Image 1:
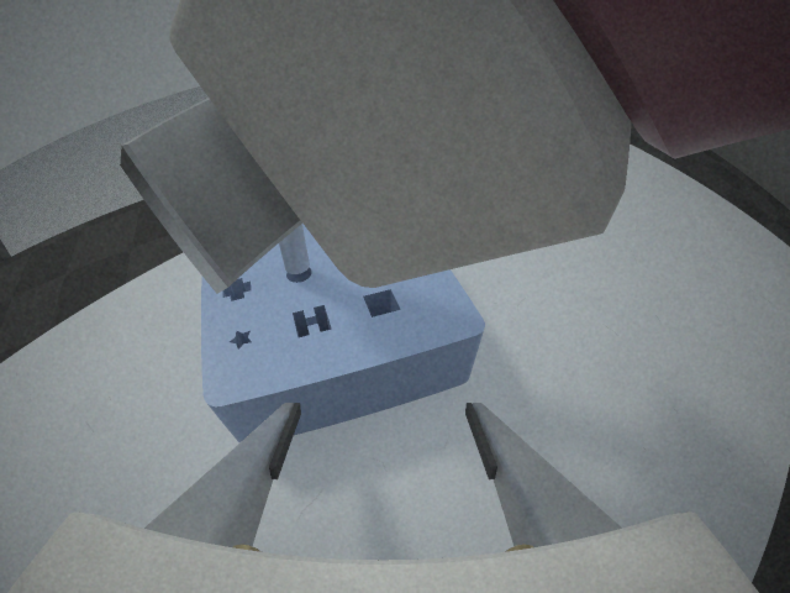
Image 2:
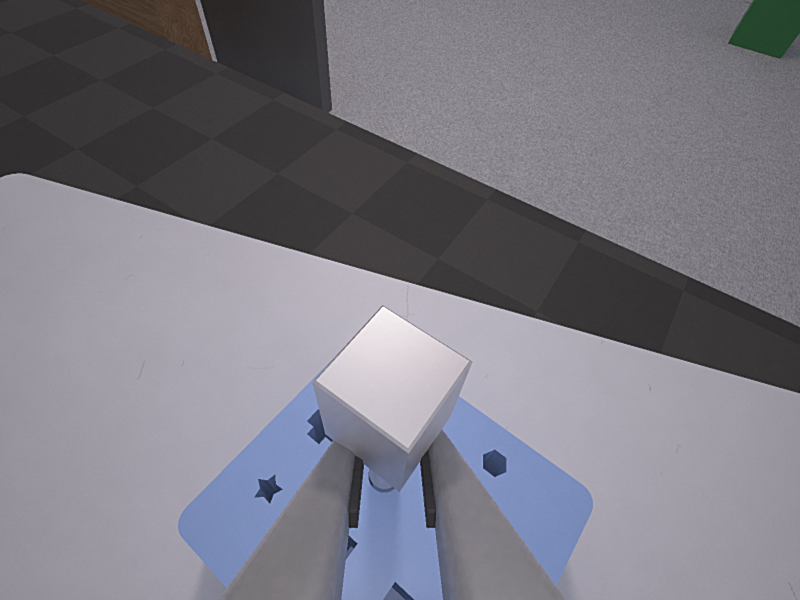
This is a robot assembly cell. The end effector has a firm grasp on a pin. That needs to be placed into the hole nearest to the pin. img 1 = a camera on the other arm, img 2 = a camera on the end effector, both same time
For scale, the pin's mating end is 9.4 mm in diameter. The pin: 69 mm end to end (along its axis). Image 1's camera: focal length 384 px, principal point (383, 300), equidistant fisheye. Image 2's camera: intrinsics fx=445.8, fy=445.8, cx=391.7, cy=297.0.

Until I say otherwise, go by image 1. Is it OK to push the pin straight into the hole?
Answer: Yes. It's lined up and straight, so slide it straight in.
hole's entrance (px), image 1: (299, 273)
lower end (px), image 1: (297, 266)
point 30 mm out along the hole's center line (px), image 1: (284, 206)
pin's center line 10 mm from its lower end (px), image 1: (292, 245)
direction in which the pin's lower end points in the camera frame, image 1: [0.01, 0.68, 0.73]
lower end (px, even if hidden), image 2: (384, 472)
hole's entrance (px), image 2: (384, 475)
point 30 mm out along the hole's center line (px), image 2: (387, 445)
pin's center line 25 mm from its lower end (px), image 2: (387, 447)
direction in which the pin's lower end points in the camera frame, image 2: [-0.04, 0.58, 0.82]
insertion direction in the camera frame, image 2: [-0.04, 0.58, 0.82]
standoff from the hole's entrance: 4 mm
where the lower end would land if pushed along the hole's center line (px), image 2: (384, 475)
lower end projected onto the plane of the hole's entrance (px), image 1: (299, 273)
